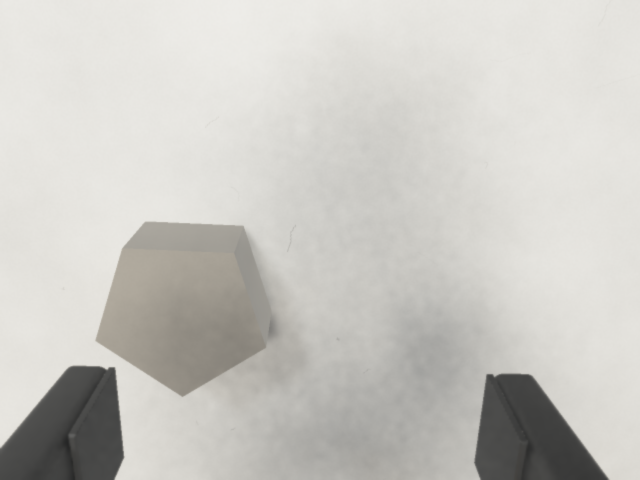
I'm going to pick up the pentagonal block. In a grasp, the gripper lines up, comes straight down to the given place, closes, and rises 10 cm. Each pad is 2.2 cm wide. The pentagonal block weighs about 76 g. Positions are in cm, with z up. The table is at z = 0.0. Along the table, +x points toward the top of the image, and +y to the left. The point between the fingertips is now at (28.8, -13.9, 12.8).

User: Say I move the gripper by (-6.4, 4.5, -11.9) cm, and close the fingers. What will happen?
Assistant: It slips out as the fingers close.

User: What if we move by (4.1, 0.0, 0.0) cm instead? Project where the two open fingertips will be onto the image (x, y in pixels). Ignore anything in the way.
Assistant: (95, 221) and (499, 230)

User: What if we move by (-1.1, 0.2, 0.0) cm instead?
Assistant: (115, 458) and (464, 464)
